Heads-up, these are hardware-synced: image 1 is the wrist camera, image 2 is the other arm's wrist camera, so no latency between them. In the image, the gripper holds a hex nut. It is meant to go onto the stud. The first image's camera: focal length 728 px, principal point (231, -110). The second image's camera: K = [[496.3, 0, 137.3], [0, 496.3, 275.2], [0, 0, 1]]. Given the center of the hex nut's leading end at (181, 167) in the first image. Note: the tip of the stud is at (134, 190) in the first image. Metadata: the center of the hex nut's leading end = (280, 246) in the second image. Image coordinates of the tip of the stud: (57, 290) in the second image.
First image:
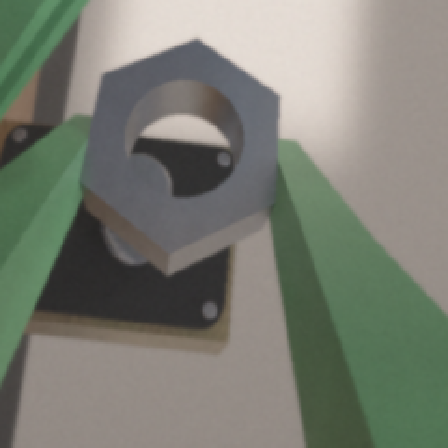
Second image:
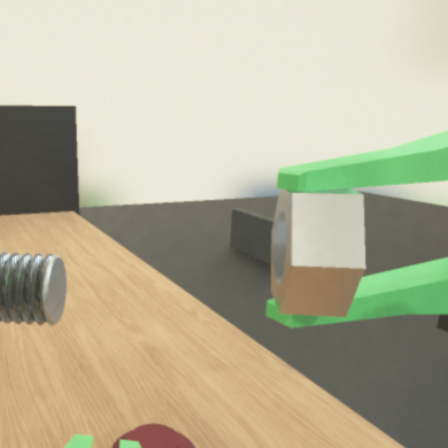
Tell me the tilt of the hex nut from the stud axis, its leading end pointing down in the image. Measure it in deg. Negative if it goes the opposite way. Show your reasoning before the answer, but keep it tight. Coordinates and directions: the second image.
Leading end at (280, 246)
20 mm back along its center line: (343, 249)
If it were straight, that would be at (343, 248)
The difference has a component of 0.3 px down in the image
At about 3.09 px/mm, that's 0.3 / 3.09 = 0.1 mm
Its tail end leans asin(0.1 / 20) = 0° that way
So: 0
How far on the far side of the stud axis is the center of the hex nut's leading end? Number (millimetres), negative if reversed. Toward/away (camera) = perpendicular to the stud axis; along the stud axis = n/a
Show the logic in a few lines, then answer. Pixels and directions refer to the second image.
The second image: leading end at (280, 246), stud at (57, 290)
The first image: leading end at (181, 167), stud at (134, 190)
Let g be the gap along the axis, d the offset away from the second image's camera, and s the offset downward in the second image
s ≈ -16.9 mm
In the second image it looks 71.4 mm out along the axis: 0.96 g + 0.28 d + 0.01 s = 71.4
In the first image it looks 3.8 mm out along the axis: 0.27 g - 0.85 d + 0.45 s = 3.8
Solving: g = 71.8 mm, d = 9.4 mm
So: 9.4
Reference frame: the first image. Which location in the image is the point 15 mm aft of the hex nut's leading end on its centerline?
(183, 144)
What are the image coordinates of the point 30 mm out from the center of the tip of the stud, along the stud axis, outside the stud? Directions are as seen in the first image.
(133, 159)
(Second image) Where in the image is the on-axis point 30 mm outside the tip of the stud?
(148, 294)
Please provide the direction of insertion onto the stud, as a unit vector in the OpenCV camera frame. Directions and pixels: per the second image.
[-0.99, -0.04, 0.12]
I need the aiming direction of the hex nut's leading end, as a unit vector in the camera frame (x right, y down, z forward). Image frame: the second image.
[-0.99, -0.05, 0.12]
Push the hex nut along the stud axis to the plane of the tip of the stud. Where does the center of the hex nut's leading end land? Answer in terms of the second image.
(67, 240)
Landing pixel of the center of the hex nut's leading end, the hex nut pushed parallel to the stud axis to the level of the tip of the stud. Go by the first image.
(171, 241)
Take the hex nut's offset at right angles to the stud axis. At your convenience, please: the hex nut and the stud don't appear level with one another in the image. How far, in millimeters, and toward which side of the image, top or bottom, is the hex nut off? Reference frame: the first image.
Toward the bottom, 14.8 mm
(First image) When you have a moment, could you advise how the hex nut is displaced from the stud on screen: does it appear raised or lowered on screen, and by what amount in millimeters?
Lowered, 14.8 mm
